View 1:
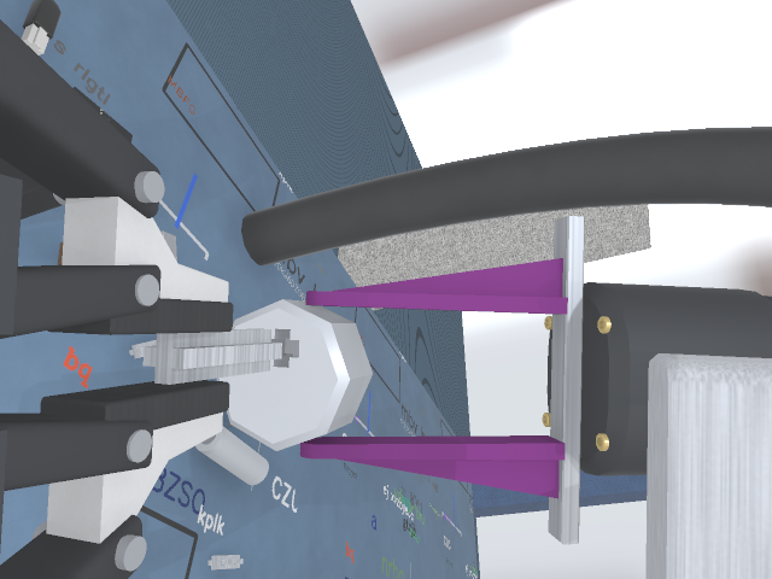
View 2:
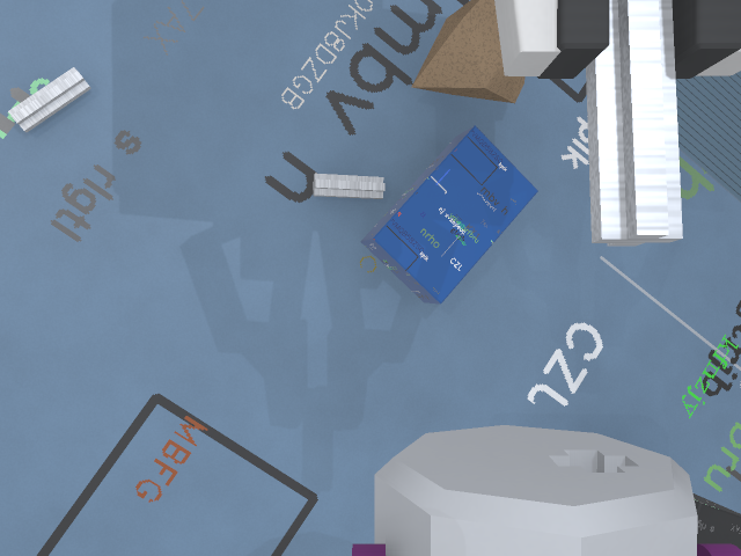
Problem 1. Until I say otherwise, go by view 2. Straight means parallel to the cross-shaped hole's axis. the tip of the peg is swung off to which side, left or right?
right

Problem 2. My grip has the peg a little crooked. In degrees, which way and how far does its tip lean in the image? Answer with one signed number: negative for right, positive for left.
-2°

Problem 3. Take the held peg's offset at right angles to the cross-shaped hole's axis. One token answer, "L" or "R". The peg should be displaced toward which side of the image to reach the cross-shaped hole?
L

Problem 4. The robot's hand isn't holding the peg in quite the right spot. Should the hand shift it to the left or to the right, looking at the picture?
It should shift it to the left.

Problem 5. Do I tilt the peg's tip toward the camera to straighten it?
No.

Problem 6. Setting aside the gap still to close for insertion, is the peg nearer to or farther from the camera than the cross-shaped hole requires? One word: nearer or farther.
nearer

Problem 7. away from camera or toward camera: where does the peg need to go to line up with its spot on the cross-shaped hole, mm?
away from camera, 9.6 mm
